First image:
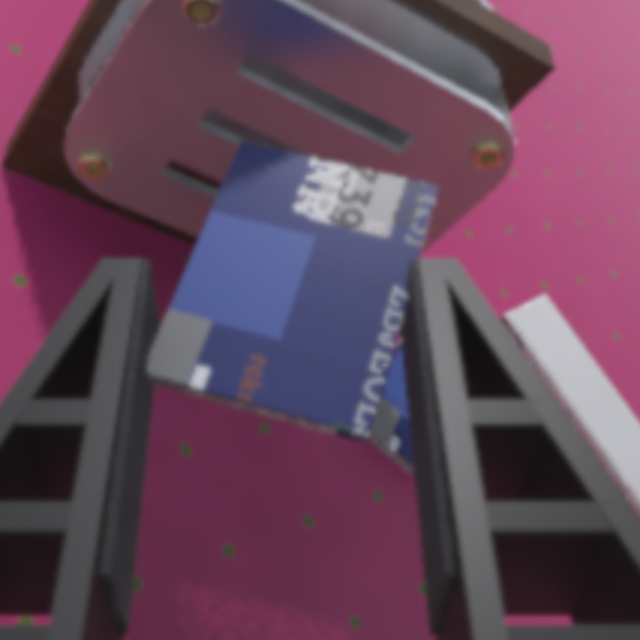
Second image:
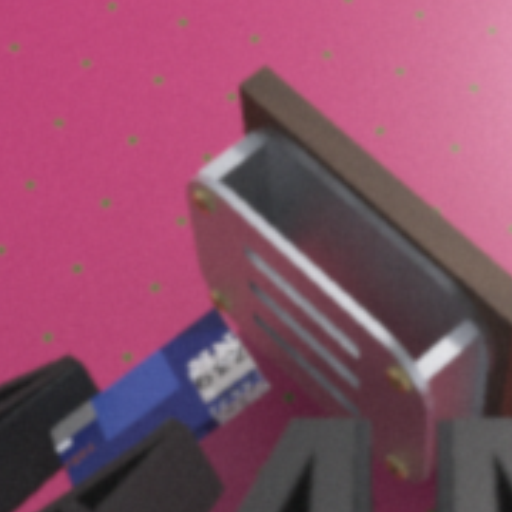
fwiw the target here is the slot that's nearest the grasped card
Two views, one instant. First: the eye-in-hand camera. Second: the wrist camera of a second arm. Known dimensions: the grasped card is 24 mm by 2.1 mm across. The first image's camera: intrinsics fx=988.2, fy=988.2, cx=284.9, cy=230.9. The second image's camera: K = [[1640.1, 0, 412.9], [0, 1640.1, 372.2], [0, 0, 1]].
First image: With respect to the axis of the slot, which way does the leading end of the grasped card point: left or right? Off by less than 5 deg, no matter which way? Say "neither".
right
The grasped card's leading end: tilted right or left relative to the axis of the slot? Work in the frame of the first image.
right
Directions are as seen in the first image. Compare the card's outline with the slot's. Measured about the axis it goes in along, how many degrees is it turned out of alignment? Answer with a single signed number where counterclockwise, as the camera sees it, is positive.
+32.2 degrees
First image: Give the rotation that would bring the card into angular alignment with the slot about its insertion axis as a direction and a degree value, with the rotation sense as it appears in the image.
clockwise 32.2 deg
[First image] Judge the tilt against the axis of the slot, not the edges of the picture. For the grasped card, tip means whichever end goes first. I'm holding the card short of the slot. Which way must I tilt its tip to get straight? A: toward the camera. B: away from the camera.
B
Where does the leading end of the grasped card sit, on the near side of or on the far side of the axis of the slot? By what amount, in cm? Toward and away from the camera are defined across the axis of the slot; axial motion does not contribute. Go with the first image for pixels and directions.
near side, 0.07 cm
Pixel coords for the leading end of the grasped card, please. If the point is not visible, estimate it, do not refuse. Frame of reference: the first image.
(337, 167)
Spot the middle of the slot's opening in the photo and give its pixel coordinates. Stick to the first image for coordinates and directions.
(329, 106)
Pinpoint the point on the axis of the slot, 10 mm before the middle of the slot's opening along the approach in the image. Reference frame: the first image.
(331, 160)
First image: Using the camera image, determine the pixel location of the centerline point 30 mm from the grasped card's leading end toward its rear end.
(258, 391)
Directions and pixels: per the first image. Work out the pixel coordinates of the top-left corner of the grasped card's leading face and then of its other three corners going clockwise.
(241, 139), (438, 185), (436, 195), (242, 150)
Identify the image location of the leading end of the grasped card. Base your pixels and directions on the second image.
(241, 345)
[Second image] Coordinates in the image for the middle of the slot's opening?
(300, 300)
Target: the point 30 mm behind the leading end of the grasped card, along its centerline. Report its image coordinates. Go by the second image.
(80, 467)
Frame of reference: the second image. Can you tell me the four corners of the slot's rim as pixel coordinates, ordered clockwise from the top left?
(243, 243), (357, 347), (357, 358), (245, 255)
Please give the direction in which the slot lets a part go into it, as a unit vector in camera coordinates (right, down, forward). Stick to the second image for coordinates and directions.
[0.71, -0.61, 0.34]
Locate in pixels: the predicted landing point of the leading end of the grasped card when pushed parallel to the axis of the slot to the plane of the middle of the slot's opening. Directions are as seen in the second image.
(300, 297)
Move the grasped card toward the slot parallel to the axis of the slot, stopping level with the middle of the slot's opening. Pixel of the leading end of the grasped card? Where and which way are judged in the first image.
(335, 101)
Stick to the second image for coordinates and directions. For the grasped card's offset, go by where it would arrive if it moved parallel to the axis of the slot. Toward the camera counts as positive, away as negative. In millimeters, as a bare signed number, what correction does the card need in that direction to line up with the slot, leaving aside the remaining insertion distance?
-1.0
